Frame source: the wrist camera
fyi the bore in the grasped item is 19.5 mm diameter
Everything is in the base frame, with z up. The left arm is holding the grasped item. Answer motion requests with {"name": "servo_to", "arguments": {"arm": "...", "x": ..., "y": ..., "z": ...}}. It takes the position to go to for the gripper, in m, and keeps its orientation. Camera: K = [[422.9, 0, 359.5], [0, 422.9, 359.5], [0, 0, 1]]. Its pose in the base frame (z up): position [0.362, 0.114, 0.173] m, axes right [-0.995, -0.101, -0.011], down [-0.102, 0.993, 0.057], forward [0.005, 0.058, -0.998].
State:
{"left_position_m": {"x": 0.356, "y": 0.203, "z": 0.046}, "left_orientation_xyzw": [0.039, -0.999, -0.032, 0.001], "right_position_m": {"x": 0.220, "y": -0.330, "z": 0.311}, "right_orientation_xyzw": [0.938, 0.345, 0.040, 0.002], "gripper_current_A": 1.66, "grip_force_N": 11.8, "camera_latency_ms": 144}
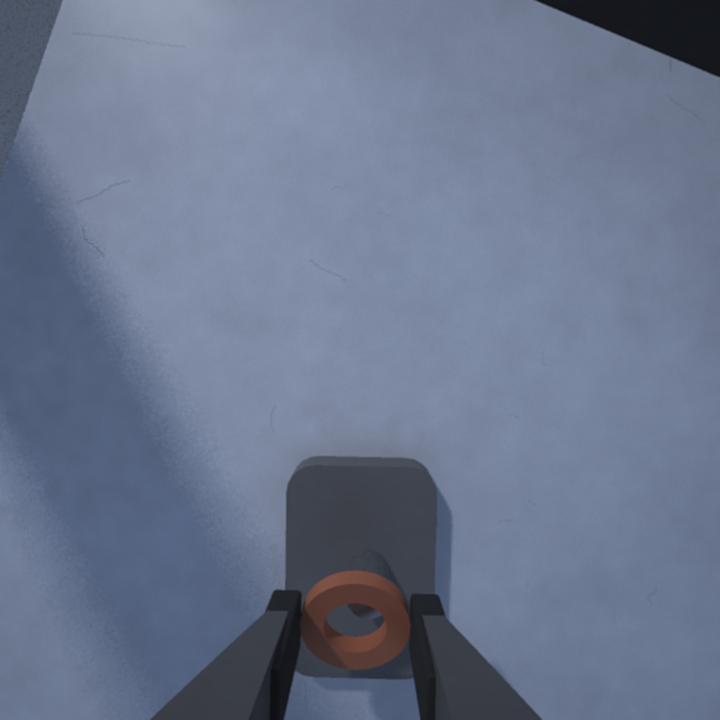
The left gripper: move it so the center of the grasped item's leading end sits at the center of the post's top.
{"name": "servo_to", "arguments": {"arm": "left", "x": 0.351, "y": 0.205, "z": 0.033}}
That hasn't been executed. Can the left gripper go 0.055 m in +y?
{"name": "servo_to", "arguments": {"arm": "left", "x": 0.356, "y": 0.258, "z": 0.046}}
